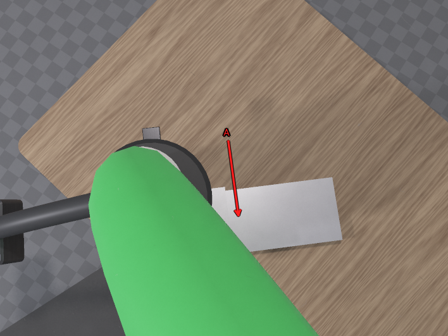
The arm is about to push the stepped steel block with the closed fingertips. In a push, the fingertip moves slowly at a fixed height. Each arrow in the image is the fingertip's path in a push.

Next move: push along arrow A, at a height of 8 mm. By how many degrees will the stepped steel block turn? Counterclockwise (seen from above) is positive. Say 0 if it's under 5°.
0
